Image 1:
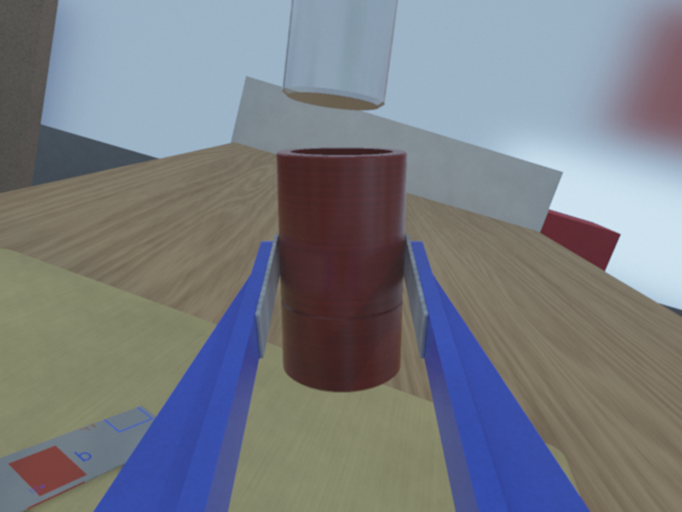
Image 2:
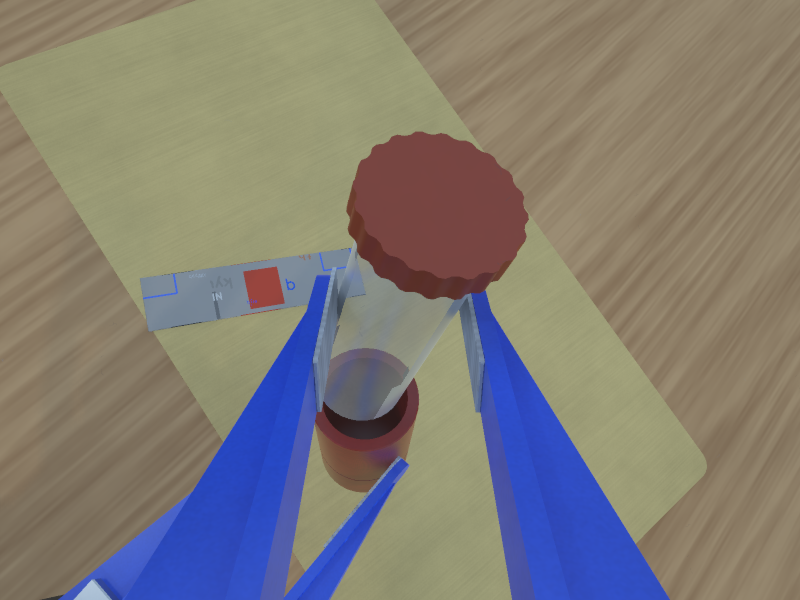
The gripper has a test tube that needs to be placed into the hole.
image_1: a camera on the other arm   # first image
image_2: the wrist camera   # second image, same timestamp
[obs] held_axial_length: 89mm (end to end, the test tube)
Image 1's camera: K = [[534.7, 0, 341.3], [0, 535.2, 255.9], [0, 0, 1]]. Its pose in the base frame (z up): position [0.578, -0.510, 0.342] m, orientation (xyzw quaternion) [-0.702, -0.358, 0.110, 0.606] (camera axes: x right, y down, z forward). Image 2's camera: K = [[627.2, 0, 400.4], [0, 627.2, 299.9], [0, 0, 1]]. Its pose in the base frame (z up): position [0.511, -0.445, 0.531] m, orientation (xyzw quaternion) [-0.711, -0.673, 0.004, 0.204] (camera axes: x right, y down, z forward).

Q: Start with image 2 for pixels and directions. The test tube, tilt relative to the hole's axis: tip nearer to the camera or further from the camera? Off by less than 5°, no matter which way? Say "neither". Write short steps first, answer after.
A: Tip at (359, 378)
50 mm back along its center line: (395, 301)
If it were straight, that would be at (358, 301)
The difference has a component of 1.8 px further from the camera
At about 3.72 px/mm, that's 1.8 / 3.72 = 0.5 mm
Its back end leans asin(0.5 / 50) = 1° that way, so its tip points nearer to the camera
Final answer: neither
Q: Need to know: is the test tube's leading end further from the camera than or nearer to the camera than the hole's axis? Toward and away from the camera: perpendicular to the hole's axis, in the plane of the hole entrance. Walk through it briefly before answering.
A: Image 2: tip at (359, 378), hole at (365, 397)
Image 1: tip at (333, 101), hole at (341, 151)
Let g be the gap along the axis, d the offset away from image 2's camera, and s the offset to the right in image 2
s ≈ -1.8 mm
In image 2 it looks 5.6 mm out along the axis: 0.34 g + 0.94 d + 0.01 s = 5.6
In image 1 it looks 12.7 mm out along the axis: 1.0 g + 0.05 d + 0.05 s = 12.7
Solving: g = 12.7 mm, d = 1.4 mm
Final answer: Further
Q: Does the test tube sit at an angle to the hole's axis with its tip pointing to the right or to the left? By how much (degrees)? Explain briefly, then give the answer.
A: Tip at (359, 378)
50 mm back along its center line: (395, 301)
If it were straight, that would be at (358, 301)
The difference has a component of 37.4 px to the right
At about 4.23 px/mm, that's 37.4 / 4.23 = 8.8 mm
Its back end leans asin(8.8 / 50) = 10° that way, so its tip points to the left
Final answer: Left, 10°
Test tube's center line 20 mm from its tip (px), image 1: (342, 22)
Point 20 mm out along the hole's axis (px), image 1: (341, 72)
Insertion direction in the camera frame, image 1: [0.00, 0.97, 0.26]
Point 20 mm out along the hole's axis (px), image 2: (365, 374)
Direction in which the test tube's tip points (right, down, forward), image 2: [-0.23, 0.48, 0.85]
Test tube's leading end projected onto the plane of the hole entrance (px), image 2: (359, 393)
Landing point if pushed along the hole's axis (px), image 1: (333, 151)
